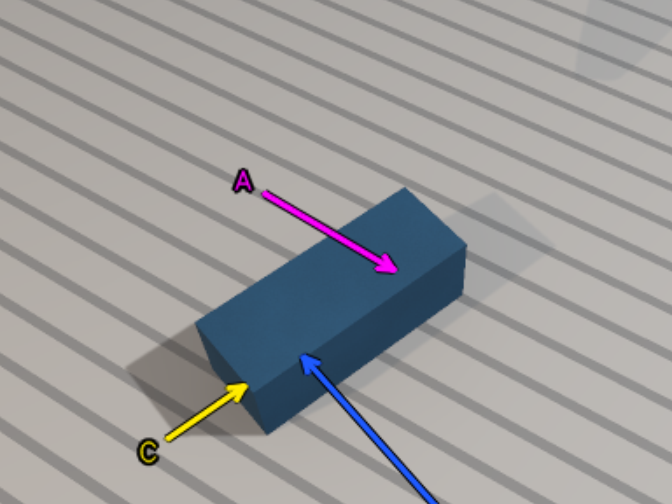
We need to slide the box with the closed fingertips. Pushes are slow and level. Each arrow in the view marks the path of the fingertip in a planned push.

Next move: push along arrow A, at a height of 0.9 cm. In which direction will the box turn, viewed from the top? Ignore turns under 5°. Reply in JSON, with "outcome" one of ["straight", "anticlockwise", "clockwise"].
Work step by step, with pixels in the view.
The push goes from (265, 193) to (393, 269).
In the view, it goes mostly right.
The center of mass is at (338, 307). Projected to the push's height, it's at (339, 315).
The push's line passes above the center of mass.
Pushing right, above the center of mass, turns it clockwise.
Answer: {"outcome": "clockwise"}
